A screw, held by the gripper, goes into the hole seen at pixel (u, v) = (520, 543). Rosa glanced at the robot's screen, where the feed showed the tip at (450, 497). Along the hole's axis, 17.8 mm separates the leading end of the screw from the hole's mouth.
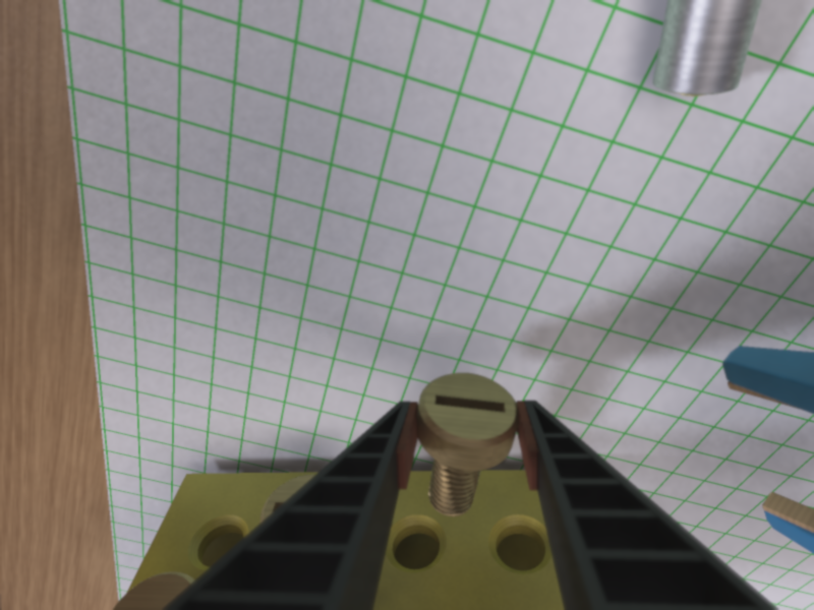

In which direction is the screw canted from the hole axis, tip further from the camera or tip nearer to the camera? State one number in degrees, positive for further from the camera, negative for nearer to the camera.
0
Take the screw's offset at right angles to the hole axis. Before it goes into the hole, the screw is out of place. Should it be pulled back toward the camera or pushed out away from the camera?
Pulled back
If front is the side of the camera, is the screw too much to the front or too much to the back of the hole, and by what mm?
Too much to the back, 2 mm.
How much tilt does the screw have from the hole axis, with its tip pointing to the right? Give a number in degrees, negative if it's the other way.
-11
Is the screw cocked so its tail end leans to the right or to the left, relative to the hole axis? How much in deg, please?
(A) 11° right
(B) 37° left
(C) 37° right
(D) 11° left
A
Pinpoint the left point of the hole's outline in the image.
(495, 543)
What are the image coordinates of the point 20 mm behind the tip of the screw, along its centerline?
(461, 446)
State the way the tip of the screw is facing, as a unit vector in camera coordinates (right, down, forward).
[-0.09, 0.81, 0.58]
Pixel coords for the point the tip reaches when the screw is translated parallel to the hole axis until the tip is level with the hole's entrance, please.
(454, 536)
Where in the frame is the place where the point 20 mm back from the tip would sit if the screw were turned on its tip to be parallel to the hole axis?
(444, 445)
